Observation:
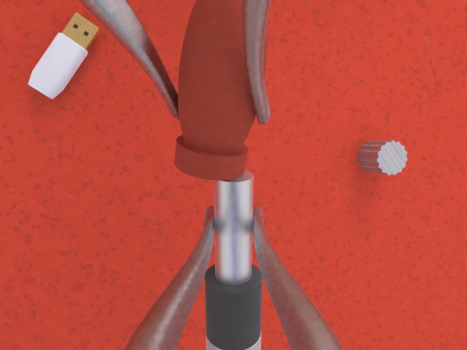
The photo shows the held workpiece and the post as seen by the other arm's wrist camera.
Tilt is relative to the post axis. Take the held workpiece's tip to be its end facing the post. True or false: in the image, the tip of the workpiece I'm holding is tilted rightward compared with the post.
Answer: False
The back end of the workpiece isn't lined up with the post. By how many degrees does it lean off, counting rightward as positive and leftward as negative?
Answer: +8°
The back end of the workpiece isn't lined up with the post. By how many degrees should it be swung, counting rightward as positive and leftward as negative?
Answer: -8°
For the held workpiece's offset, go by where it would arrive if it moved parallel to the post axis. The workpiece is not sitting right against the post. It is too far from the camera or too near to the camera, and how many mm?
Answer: Too far from the camera, by 4 mm.
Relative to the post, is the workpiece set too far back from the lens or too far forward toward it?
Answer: Too far back from the lens, 4 mm.
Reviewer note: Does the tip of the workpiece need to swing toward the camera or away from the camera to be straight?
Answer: The tip needs to swing 3° toward the camera.
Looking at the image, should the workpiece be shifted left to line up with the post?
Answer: No
